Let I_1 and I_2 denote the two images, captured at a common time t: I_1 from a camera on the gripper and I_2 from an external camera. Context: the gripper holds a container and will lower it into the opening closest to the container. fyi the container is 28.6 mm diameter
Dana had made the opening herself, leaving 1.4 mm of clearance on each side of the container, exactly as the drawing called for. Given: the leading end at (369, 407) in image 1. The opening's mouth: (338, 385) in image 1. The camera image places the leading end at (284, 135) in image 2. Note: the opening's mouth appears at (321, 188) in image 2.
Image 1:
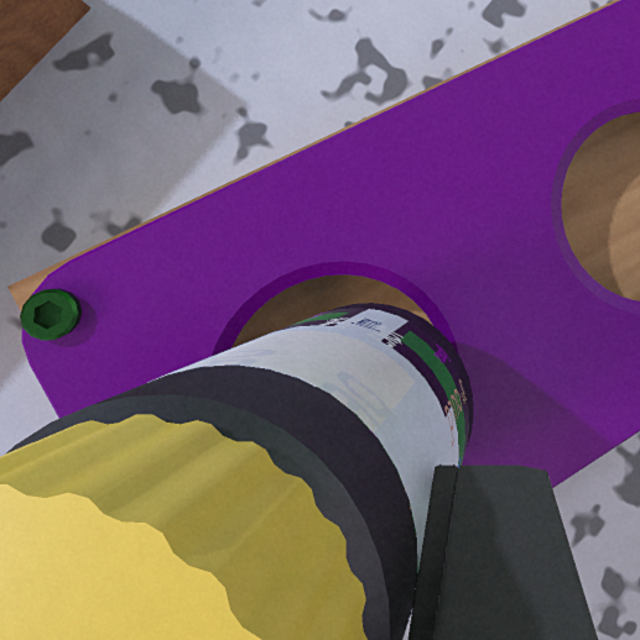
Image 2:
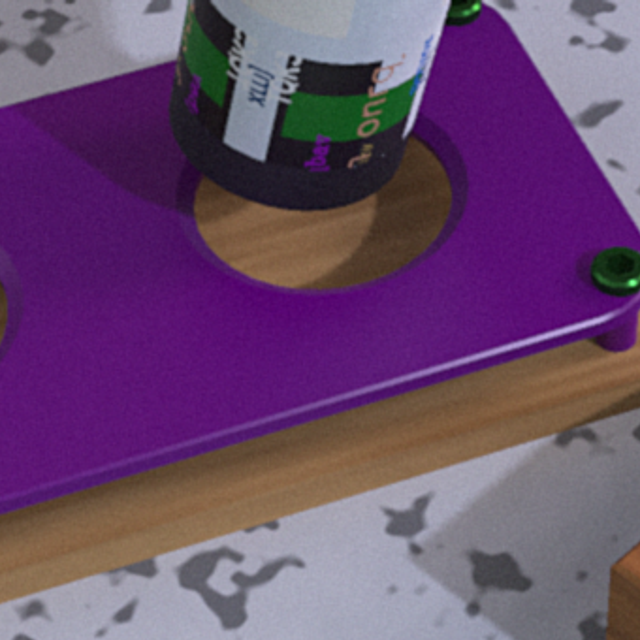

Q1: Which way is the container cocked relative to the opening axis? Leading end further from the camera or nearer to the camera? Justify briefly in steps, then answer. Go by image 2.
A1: If it were straight, the container would be seen about 48° from end-on
It's seen about 46° from end-on
Its rear end leans 48 - 46 = 2° nearer to the camera, so its leading end points further from the camera
=> Further
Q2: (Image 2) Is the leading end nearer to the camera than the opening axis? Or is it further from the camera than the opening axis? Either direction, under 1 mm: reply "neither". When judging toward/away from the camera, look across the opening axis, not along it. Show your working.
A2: Leading end at (284, 135), opening at (321, 188)
Gap along the axis ≈ 6.6 mm
Pushed straight in, it lands at (288, 175)
Its miss has a component of 15.4 px further from the camera
Scale that way ≈ 5.7 px/mm
Offset = 15.4 / 5.7 = 2.7 mm
=> Further
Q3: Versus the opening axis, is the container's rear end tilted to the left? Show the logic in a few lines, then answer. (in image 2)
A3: Leading end at (284, 135)
20 mm back along its center line: (315, 9)
If it were straight, that would be at (273, 3)
The difference has a component of 41.0 px to the right
At about 8.84 px/mm, that's 41.0 / 8.84 = 4.6 mm
Its rear end leans asin(4.6 / 20) = 13° that way, so its leading end points to the left
=> No
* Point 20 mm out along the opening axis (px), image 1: (333, 419)
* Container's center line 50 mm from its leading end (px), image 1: (205, 580)
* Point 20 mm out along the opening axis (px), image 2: (312, 61)
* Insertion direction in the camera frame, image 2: [0.07, 0.64, 0.76]
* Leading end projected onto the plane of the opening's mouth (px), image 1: (369, 396)
